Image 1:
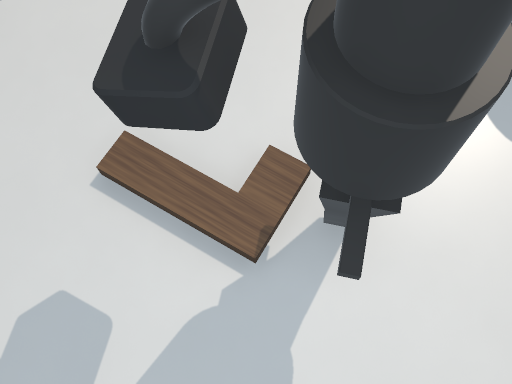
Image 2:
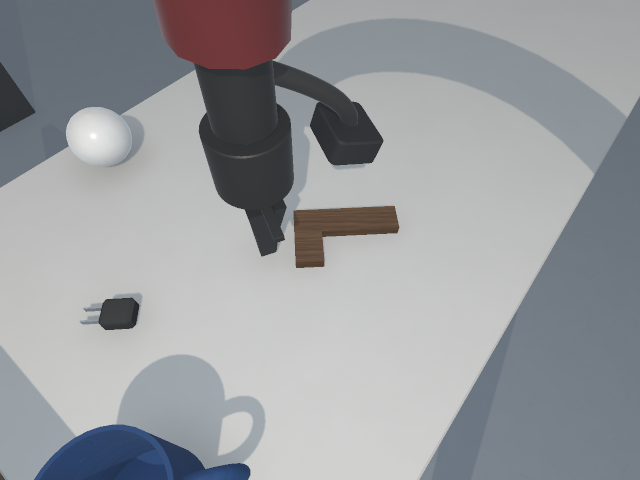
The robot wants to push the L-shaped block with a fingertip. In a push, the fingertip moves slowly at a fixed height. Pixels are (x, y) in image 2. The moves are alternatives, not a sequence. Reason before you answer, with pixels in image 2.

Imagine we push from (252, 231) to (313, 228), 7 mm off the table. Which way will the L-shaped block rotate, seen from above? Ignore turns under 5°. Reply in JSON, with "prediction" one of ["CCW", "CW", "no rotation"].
Center of mass: (336, 228)
Looking along the push, its line passes 1 mm left of the center of mass.
That leaves almost no lever to turn it.
Answer: {"prediction": "no rotation"}

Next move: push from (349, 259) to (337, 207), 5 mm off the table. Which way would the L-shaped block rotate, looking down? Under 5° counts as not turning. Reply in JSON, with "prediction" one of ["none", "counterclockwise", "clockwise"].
Center of mass: (336, 228)
Looking along the push, its line passes 6 mm right of the center of mass.
Pushing on the right turns it counterclockwise.
Answer: {"prediction": "counterclockwise"}

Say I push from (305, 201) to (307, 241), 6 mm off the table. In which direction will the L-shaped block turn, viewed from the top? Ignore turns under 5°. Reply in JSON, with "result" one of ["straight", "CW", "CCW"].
Center of mass: (336, 228)
Looking along the push, its line passes 32 mm right of the center of mass.
Pushing on the right turns it counterclockwise.
Answer: {"result": "CCW"}

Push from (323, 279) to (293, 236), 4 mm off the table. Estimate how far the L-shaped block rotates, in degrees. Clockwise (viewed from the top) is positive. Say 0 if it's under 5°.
Center of mass: (336, 228)
Looking along the push, its line passes 44 mm left of the center of mass.
Pushing on the left turns it clockwise.
Answer: 33

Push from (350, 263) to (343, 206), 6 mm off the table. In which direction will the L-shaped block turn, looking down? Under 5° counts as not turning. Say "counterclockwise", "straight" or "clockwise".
Center of mass: (336, 228)
Looking along the push, its line passes 10 mm right of the center of mass.
Pushing on the right turns it counterclockwise.
Answer: counterclockwise

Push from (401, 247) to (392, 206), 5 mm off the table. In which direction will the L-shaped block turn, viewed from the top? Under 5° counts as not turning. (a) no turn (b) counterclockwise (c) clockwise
Center of mass: (336, 228)
Looking along the push, its line passes 66 mm right of the center of mass.
Pushing on the right turns it counterclockwise.
Answer: b
